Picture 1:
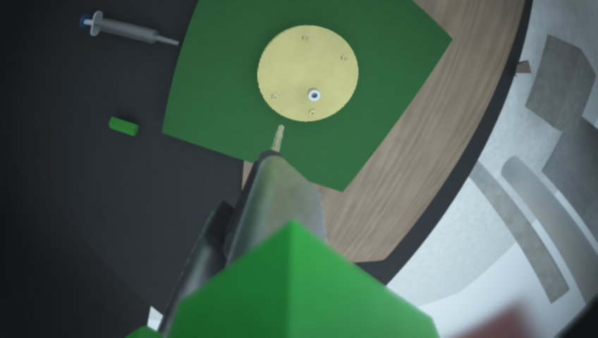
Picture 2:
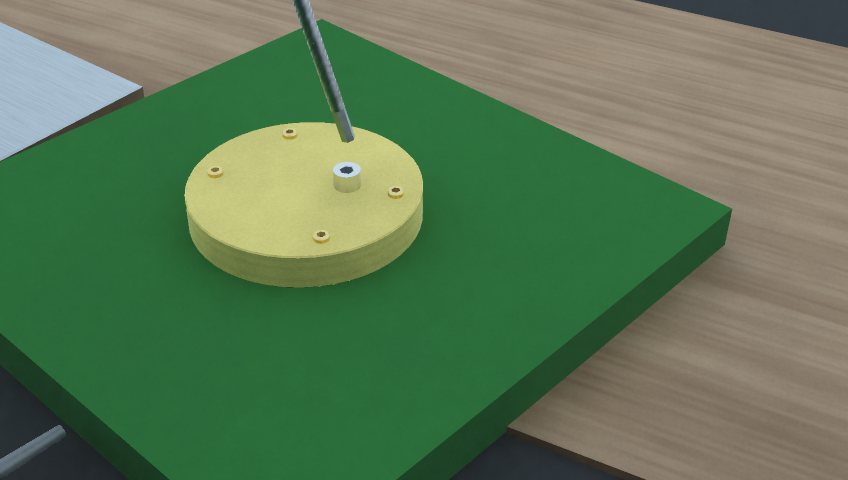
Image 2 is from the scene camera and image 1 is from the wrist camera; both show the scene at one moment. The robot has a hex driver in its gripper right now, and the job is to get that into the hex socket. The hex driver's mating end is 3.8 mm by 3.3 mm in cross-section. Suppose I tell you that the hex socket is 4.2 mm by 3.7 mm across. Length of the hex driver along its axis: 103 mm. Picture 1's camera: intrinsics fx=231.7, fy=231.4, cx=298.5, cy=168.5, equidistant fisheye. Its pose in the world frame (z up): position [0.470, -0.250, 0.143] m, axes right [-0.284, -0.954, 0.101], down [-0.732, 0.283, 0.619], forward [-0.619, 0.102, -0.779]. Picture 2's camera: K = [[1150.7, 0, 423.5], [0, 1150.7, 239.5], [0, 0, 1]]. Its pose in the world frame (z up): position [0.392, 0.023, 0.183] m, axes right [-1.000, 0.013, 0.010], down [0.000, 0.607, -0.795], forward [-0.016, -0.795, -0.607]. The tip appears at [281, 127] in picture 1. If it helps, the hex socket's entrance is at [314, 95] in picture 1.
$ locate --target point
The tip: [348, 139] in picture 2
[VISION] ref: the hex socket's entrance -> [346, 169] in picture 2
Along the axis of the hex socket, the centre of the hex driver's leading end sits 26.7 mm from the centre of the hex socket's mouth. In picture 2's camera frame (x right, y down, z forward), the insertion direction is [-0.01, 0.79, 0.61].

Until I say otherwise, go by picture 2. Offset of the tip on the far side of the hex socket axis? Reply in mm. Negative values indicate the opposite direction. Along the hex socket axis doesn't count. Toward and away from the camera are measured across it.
-25.8
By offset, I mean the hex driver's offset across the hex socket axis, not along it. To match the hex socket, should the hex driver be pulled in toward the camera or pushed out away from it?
Pushed out
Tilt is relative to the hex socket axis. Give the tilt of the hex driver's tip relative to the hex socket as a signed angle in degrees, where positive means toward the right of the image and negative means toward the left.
+14°
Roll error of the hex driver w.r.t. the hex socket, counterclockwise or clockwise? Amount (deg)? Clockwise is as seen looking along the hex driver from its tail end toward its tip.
Unclear from this view: somewhere between 23 deg clockwise and 10 deg counterclockwise. I'd look again from closer, or from another side.
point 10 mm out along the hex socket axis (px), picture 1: [316, 100]
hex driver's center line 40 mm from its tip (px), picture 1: [274, 151]
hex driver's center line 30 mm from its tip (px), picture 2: [314, 41]
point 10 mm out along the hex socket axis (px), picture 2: [345, 140]
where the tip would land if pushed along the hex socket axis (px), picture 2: [351, 221]
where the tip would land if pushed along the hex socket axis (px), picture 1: [279, 109]
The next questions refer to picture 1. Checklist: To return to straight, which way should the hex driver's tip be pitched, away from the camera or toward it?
The tip should be pitched 14° toward the camera.
